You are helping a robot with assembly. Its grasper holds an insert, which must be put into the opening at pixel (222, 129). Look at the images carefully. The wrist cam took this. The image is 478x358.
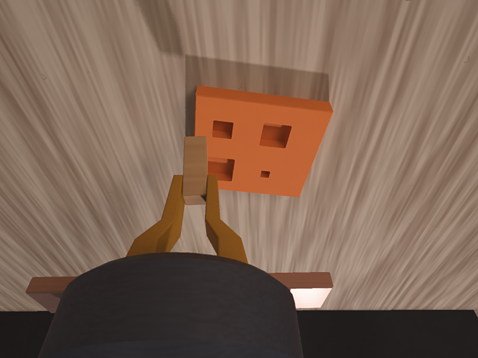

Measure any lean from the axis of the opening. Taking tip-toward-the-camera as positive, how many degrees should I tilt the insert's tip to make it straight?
-16 degrees
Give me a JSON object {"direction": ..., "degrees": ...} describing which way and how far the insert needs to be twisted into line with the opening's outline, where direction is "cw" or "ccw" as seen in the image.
{"direction": "cw", "degrees": 6}
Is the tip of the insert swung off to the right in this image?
No.
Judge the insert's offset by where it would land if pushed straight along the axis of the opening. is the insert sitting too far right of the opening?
no
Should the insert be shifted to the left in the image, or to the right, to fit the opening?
It should be shifted to the right.
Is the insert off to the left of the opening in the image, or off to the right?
It's off to the left.
